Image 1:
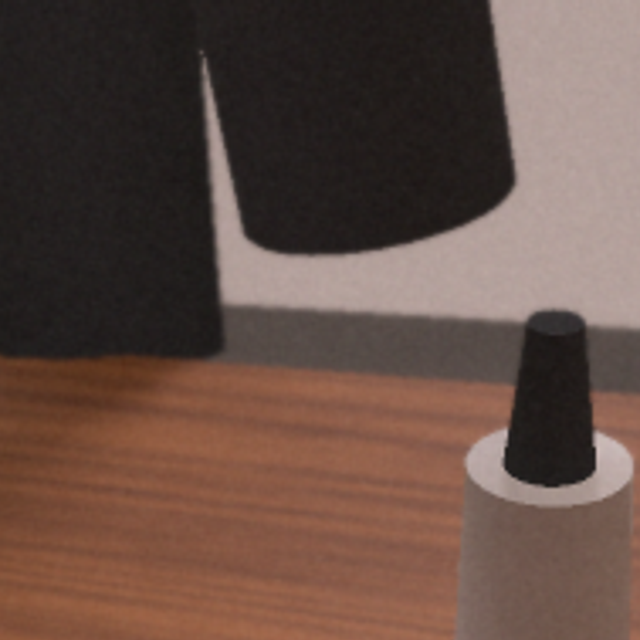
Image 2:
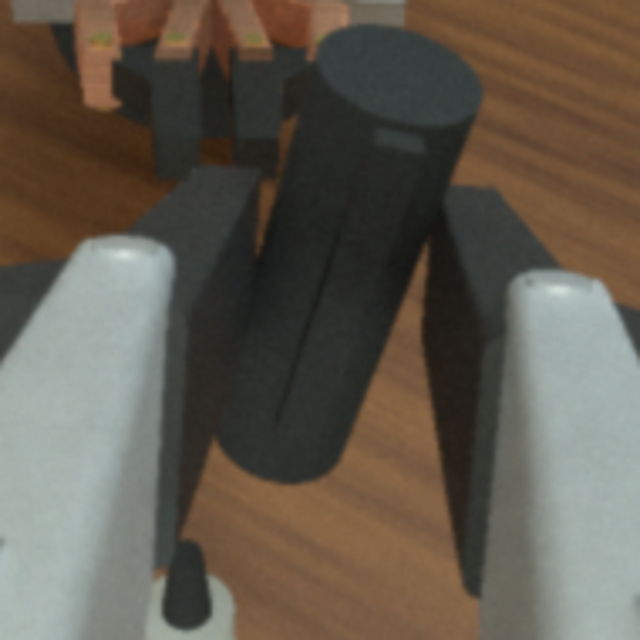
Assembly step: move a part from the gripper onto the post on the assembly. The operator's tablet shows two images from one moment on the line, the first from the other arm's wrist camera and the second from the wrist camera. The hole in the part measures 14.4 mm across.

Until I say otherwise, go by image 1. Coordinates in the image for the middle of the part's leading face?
(379, 207)

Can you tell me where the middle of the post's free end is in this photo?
(556, 321)

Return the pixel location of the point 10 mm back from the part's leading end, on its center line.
(349, 43)

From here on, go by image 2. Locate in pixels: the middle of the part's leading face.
(278, 429)

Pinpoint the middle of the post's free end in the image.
(186, 552)

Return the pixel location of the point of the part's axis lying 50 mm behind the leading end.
(383, 121)

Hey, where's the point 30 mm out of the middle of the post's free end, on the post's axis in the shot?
(185, 375)

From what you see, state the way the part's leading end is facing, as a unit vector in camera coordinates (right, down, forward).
[-0.23, 0.77, 0.60]

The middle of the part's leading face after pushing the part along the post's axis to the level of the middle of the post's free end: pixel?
(275, 494)

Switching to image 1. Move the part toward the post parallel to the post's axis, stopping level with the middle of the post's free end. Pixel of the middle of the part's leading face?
(381, 380)

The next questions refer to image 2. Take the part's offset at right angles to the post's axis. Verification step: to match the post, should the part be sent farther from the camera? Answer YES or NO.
NO

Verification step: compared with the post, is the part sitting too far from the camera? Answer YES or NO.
YES

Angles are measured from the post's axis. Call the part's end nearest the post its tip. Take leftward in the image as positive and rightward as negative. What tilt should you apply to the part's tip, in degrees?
-11°

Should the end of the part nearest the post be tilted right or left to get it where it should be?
right

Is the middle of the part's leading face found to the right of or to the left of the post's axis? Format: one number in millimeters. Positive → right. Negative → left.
11.4

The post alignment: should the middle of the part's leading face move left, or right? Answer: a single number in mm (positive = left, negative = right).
11.4

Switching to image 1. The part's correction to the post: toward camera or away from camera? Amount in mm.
Away from camera, 9.2 mm.

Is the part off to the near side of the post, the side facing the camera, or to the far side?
near

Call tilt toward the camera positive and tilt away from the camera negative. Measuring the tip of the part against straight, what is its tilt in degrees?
+6°

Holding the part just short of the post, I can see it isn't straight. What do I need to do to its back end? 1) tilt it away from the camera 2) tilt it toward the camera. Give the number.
2
